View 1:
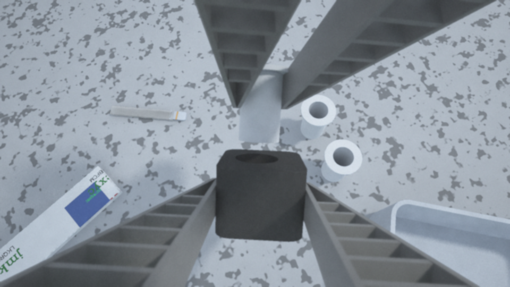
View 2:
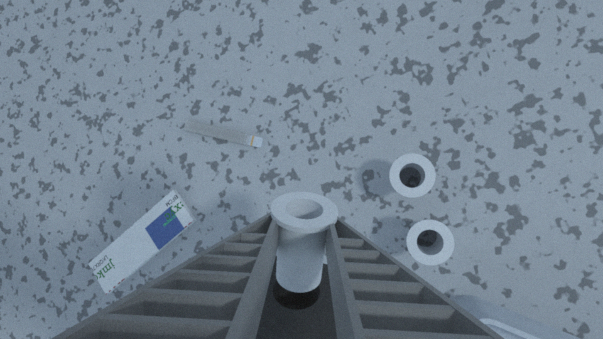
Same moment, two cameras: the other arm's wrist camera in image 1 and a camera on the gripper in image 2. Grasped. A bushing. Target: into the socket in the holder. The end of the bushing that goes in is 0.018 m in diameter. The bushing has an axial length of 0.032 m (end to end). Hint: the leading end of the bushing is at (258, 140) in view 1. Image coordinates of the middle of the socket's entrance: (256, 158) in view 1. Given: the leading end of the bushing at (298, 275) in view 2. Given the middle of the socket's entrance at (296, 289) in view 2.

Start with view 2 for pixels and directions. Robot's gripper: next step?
Tilt the bushing's back end 4° to the near side, pivoting on its tip. Move the bushing 1 mm left. Then slide it straight in.

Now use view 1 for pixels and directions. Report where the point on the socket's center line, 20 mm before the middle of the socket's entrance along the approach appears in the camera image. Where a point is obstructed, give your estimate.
(258, 113)

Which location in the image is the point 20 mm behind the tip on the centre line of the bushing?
(261, 95)

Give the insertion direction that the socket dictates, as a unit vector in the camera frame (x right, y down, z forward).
[-0.04, 0.98, 0.18]

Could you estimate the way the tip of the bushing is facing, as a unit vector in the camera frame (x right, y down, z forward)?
[-0.05, 0.99, 0.11]

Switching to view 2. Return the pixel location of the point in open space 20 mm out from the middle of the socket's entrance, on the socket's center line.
(298, 253)

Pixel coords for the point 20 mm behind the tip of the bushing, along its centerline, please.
(302, 234)

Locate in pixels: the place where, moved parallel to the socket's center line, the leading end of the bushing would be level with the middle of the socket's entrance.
(297, 289)

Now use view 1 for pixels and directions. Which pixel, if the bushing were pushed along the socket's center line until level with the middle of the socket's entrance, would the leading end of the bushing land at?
(258, 157)

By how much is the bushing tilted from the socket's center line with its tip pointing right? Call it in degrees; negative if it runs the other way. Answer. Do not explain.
-1
